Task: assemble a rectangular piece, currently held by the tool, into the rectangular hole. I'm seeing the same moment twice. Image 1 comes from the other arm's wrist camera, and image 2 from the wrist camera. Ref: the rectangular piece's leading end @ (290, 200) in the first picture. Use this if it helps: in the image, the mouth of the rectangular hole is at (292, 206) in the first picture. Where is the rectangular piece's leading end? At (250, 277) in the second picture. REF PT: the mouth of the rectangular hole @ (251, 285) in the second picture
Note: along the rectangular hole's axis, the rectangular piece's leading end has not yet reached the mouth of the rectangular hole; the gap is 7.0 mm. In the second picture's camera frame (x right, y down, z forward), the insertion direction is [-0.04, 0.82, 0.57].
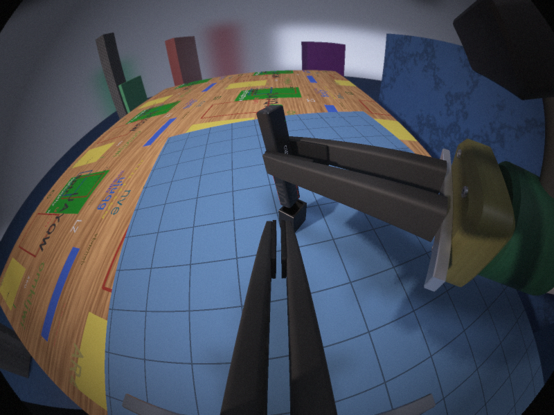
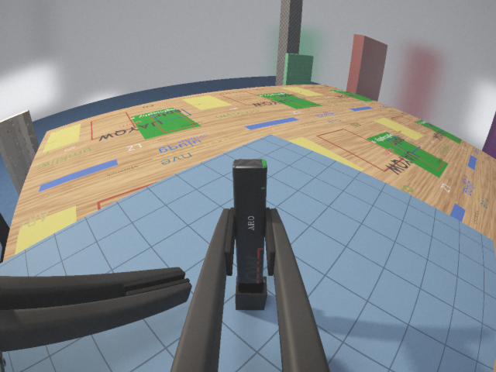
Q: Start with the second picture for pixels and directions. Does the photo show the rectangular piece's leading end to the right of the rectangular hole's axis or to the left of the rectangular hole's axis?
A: Left
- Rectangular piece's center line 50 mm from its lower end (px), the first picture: (278, 149)
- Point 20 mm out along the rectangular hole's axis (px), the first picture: (292, 189)
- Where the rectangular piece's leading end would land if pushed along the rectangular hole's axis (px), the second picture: (249, 283)
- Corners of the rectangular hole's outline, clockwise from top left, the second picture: (238, 277), (263, 278), (264, 293), (238, 292)
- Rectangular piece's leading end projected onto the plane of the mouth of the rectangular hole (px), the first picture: (290, 206)
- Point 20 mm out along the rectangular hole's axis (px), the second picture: (253, 269)
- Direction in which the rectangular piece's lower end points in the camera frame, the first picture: [0.20, 0.72, 0.67]

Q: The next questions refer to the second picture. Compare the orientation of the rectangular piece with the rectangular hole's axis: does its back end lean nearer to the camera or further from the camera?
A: Further
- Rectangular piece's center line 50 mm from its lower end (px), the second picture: (249, 216)

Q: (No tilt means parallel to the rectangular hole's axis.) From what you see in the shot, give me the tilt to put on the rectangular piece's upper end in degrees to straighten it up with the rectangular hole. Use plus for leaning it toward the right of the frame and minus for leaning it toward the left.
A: 3°

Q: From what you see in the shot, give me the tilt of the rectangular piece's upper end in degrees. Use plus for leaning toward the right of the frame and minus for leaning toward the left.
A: -3°

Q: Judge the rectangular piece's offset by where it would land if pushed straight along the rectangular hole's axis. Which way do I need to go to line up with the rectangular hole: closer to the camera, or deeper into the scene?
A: Closer to the camera.

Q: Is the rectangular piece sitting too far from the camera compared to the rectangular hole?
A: Yes
